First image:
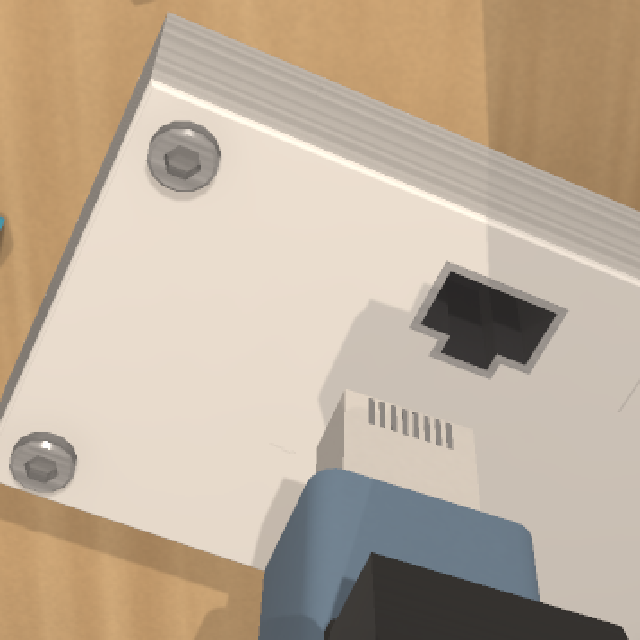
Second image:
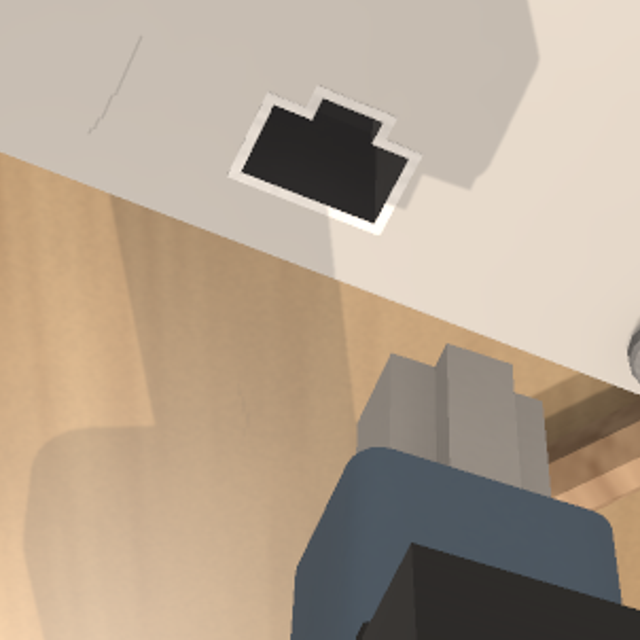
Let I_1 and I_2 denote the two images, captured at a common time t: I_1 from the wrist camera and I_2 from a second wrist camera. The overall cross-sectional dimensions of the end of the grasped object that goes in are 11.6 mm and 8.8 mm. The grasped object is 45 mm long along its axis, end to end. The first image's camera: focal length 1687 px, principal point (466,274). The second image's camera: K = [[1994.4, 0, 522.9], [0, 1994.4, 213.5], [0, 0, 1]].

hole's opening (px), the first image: (488,318)
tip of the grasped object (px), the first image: (394,437)
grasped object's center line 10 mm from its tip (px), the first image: (396,513)
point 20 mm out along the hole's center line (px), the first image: (502,440)
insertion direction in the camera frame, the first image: [-0.05, -0.52, 0.85]
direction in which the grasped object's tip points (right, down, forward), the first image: [-0.05, -0.52, 0.85]
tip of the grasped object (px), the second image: (449,409)
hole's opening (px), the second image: (325,165)
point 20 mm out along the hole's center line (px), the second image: (314,303)
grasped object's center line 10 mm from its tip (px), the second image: (452,499)
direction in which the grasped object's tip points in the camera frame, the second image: [-0.05, -0.52, 0.85]
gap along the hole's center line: 26 mm
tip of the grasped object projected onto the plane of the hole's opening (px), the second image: (444,218)
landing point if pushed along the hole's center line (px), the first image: (391,275)
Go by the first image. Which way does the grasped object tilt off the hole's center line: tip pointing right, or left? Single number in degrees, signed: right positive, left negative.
0
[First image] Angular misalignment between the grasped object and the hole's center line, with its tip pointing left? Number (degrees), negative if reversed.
0
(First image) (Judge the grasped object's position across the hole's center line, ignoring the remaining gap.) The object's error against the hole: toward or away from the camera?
Toward
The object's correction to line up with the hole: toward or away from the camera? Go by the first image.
Away
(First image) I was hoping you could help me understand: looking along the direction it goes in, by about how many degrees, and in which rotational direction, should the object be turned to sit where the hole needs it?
3° clockwise
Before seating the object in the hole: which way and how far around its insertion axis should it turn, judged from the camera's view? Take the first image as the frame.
clockwise 3°
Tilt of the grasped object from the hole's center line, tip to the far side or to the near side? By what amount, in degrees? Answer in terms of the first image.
0°
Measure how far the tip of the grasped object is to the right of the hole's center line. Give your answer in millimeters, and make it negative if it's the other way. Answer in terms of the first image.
-9
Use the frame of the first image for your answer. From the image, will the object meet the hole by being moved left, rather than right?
No
